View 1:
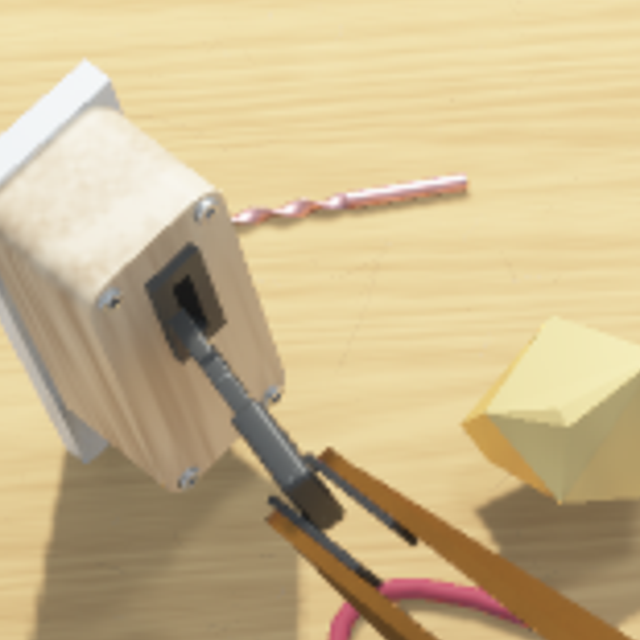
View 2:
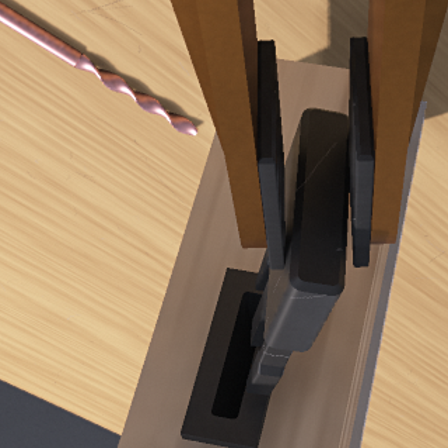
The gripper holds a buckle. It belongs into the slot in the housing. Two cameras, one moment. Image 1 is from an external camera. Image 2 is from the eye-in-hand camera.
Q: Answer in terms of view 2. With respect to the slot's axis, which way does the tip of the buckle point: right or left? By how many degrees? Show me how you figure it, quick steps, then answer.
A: Tip at (263, 335)
30 mm back along its center line: (295, 260)
If it were straight, that would be at (250, 248)
The difference has a component of 42.4 px right
At about 6.48 px/mm, that's 42.4 / 6.48 = 6.5 mm
Its rear end leans asin(6.5 / 30) = 13° that way, so its tip points left
=> left, 13°
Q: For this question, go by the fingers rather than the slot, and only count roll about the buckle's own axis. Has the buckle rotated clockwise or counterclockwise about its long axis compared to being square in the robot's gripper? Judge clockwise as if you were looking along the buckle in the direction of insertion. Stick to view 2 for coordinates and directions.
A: clockwise
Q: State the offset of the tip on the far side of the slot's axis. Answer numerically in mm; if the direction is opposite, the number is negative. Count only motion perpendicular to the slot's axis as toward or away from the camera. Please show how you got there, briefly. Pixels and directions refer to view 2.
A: View 2: tip at (263, 335), slot at (240, 353)
View 1: tip at (191, 334), slot at (191, 308)
Let g be the gap along the axis, d the offset away from view 2's camera, and s the offset to the right in view 2
s ≈ 4.6 mm
In view 2 it looks 2.4 mm out along the axis: 0.44 g + 0.9 d - 0.03 s = 2.4
In view 1 it looks 3.7 mm out along the axis: 0.9 g + 0.43 d + 0.06 s = 3.7
Solving: g = 3.2 mm, d = 1.3 mm
=> 1.3
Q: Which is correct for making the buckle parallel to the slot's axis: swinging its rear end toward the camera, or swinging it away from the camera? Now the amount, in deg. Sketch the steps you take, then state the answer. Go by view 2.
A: Tip at (263, 335)
30 mm back along its center line: (295, 260)
If it were straight, that would be at (250, 248)
The difference has a component of 16.5 px toward the camera
At about 5.61 px/mm, that's 16.5 / 5.61 = 2.9 mm
Its rear end leans asin(2.9 / 30) = 6° that way, so its tip points away from the camera
=> away, 6°
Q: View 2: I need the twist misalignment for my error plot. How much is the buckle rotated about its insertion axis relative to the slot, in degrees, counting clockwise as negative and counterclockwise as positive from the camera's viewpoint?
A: 9°
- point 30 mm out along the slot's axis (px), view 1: (292, 388)
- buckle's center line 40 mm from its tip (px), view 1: (291, 470)
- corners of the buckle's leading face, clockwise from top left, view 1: (166, 321), (183, 308), (216, 347), (199, 360)
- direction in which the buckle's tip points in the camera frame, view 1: [-0.60, -0.73, 0.34]
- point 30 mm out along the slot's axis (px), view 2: (223, 271)
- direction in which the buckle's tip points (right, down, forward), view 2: [-0.22, 0.39, 0.90]
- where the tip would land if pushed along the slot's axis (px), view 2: (264, 343)
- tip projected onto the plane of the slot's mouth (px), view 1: (180, 326)
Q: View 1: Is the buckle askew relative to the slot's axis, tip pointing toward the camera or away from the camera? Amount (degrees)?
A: away, 4°
